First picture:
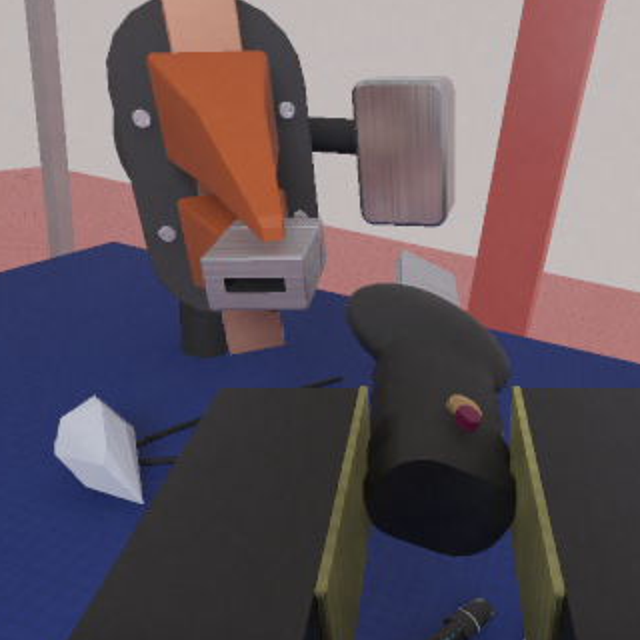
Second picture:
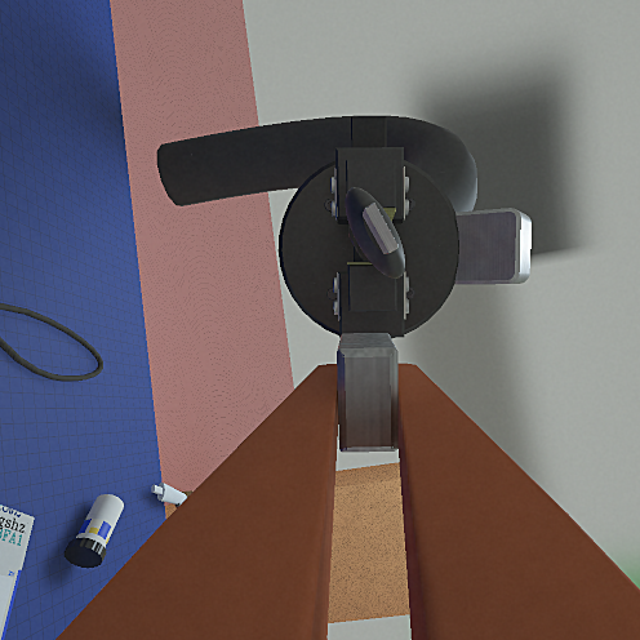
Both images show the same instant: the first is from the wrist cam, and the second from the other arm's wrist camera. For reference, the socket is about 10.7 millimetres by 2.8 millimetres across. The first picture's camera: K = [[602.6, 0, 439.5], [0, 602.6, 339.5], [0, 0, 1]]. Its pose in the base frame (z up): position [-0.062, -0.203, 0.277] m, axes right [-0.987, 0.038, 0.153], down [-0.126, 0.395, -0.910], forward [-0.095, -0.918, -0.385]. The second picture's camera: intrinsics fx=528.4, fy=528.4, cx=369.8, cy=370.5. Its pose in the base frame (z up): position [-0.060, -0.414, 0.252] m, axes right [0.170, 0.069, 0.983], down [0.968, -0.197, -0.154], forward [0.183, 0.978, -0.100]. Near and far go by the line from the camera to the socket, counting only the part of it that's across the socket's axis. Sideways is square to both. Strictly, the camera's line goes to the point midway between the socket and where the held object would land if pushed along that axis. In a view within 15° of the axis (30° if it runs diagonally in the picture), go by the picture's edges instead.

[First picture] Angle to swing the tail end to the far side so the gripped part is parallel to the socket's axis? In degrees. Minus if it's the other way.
-0.5

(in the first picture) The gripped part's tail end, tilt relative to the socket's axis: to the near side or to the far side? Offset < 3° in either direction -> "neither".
neither

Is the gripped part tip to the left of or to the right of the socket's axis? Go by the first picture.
right

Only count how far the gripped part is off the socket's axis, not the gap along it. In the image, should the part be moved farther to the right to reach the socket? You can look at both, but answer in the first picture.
No

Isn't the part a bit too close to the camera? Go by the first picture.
Yes

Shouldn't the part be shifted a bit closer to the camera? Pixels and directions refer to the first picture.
No

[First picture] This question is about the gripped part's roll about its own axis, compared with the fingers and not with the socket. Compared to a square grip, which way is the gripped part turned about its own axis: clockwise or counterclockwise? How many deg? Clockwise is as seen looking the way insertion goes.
clockwise, 29.1°

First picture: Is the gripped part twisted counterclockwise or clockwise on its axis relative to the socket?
clockwise

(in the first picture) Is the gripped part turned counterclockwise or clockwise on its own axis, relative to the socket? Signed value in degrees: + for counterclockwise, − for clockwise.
-29.0

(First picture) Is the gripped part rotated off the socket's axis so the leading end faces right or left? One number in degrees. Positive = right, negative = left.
-1.7
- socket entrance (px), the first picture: [255, 285]
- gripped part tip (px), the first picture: [425, 267]
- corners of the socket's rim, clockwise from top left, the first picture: [223, 278], [284, 277], [286, 292], [225, 292]
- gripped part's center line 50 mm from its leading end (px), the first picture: [438, 463]
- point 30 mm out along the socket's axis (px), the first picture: [199, 375]
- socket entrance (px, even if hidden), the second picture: [365, 375]
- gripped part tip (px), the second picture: [382, 228]
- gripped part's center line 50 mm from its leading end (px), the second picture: [370, 238]
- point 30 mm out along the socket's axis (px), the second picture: [363, 353]
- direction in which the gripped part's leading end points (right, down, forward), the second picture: [0.04, 0.21, -0.98]
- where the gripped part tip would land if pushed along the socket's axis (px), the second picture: [382, 227]
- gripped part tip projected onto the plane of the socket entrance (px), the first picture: [425, 263]

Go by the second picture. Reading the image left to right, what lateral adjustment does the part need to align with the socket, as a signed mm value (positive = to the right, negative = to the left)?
-3 mm

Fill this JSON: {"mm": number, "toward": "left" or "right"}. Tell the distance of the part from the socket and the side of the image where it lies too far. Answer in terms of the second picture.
{"mm": 3, "toward": "right"}

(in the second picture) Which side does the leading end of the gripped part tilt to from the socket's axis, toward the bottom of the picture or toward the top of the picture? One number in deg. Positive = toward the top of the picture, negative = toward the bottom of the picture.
-1.4

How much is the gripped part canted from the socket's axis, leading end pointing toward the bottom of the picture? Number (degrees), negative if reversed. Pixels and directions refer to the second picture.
+1.4
